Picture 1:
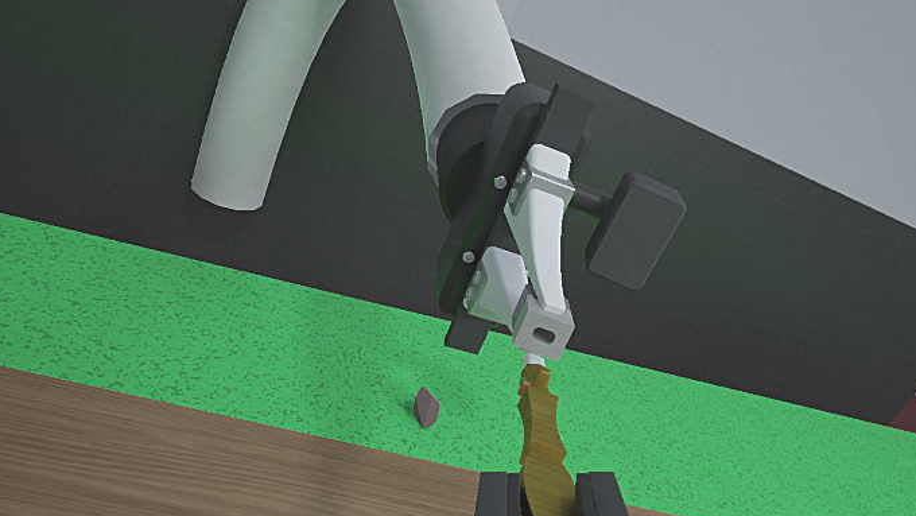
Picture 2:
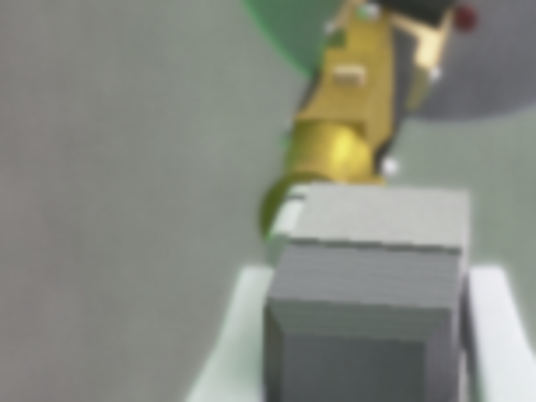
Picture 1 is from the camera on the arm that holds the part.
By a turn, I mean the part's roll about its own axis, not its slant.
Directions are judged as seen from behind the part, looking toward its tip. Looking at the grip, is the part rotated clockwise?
Yes
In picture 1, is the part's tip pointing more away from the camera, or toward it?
Away
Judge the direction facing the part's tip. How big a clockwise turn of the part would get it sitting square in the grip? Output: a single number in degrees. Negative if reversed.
22
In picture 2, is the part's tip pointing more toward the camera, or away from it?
Toward
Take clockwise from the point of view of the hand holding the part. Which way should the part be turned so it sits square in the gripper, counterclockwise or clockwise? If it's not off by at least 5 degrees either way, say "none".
Counterclockwise
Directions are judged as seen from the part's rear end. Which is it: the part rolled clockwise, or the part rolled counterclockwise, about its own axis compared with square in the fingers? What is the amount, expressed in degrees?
22 degrees clockwise
